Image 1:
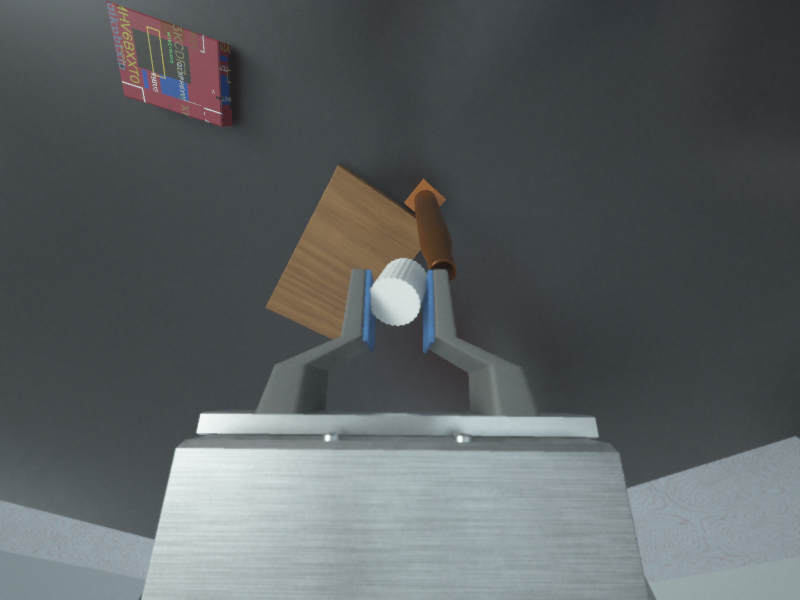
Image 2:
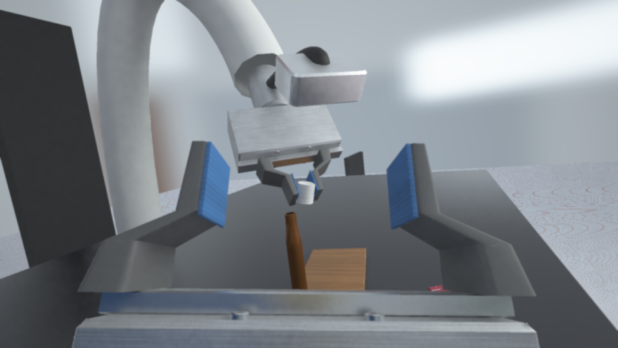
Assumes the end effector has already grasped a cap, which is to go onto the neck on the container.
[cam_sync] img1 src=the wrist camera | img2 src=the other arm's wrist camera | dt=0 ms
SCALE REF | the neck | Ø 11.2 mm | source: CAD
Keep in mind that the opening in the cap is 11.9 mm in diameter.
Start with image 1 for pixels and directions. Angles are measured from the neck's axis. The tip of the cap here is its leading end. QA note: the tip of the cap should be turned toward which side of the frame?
Left
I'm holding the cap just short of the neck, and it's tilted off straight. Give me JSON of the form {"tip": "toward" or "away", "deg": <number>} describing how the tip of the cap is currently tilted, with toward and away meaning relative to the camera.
{"tip": "away", "deg": 9}
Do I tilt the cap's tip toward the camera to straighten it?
Yes.
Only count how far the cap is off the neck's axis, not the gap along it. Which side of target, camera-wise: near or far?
Near.
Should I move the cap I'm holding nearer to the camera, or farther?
I should move it farther.
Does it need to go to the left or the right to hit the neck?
right
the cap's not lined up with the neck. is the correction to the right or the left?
to the right
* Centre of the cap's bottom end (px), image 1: [404, 279]
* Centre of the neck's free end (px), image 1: [443, 272]
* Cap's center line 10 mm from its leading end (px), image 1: [399, 291]
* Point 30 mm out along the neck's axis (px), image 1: [454, 319]
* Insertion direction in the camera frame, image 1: [0.00, -0.56, 0.83]
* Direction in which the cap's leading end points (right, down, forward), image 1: [0.21, -0.45, 0.87]
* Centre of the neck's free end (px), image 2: [290, 213]
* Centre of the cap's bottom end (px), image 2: [304, 201]
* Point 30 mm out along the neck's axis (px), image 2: [286, 182]
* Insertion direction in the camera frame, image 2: [0.12, 0.98, 0.14]
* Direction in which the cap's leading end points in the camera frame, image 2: [-0.12, 0.98, 0.17]
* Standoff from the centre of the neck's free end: 9 mm
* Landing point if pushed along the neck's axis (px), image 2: [305, 210]
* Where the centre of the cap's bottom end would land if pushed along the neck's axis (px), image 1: [404, 268]
